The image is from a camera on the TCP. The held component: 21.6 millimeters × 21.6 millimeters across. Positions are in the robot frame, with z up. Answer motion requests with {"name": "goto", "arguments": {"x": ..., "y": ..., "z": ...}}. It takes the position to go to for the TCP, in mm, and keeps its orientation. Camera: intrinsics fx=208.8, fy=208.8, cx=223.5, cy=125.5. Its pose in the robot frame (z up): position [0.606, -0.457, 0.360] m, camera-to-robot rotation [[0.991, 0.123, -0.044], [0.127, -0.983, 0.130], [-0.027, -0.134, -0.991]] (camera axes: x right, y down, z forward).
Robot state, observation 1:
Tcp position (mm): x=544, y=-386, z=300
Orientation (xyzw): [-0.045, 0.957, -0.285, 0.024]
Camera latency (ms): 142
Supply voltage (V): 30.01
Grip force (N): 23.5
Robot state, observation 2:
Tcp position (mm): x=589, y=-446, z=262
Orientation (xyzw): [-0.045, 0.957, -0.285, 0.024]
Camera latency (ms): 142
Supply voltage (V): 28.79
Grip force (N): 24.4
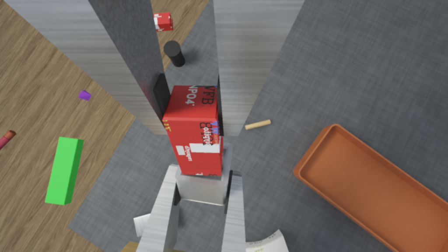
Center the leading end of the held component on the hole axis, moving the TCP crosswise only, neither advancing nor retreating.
{"name": "goto", "arguments": {"x": 589, "y": -442, "z": 259}}

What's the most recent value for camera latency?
142 ms

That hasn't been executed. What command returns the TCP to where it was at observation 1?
{"name": "goto", "arguments": {"x": 544, "y": -386, "z": 300}}
